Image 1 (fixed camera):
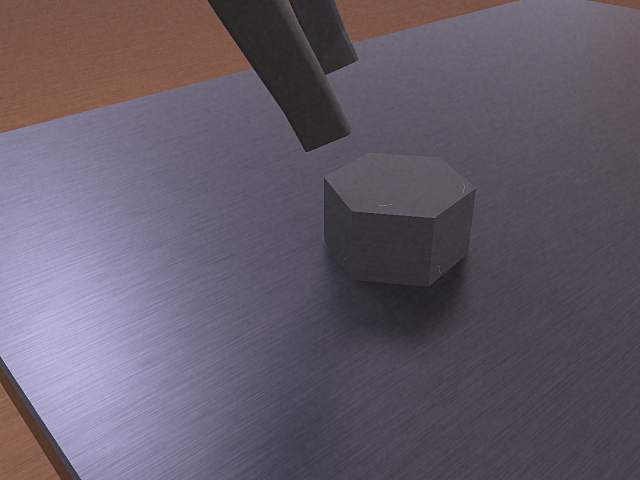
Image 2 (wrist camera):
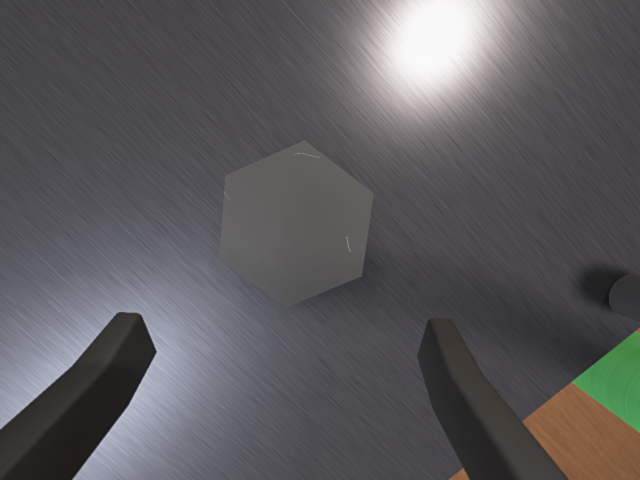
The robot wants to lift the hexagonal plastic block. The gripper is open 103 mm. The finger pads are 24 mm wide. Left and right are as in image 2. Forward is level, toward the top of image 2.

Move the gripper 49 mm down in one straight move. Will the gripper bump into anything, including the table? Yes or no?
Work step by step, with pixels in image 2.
Path of the gripper's tip: [286, 337] to [295, 295]
Height above the table: 95 mm to 46 mm
Nothing is in the way.
Answer: No

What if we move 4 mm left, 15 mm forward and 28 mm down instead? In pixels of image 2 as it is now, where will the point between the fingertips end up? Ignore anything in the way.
[284, 279]

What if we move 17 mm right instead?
[330, 338]
